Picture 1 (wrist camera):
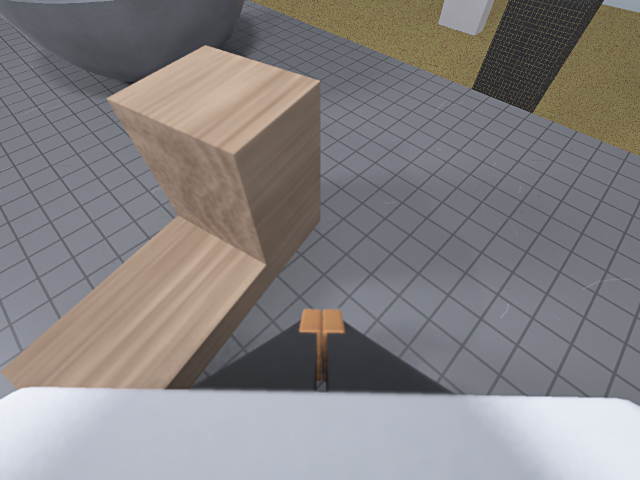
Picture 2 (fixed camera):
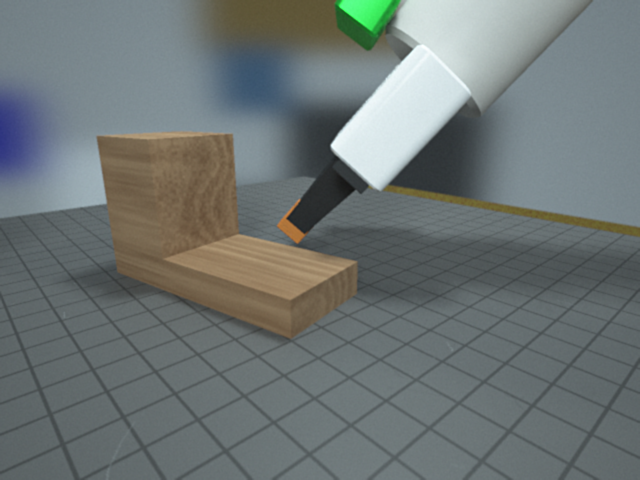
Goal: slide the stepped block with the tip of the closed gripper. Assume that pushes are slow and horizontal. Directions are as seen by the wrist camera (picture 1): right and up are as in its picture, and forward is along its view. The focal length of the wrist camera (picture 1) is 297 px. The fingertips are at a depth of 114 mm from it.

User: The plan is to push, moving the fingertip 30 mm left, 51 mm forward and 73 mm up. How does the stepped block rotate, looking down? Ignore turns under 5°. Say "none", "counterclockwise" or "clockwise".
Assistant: counterclockwise

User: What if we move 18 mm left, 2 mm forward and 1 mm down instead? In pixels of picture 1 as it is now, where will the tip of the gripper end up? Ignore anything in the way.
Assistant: (276, 331)
